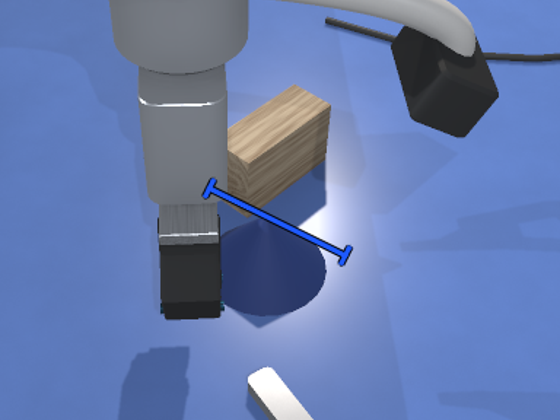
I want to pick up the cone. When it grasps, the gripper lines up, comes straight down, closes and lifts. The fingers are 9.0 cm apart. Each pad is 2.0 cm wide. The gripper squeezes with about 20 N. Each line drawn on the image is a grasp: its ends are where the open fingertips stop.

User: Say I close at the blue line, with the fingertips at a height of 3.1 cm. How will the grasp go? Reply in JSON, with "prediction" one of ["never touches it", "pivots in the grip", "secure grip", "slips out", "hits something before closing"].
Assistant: {"prediction": "slips out"}
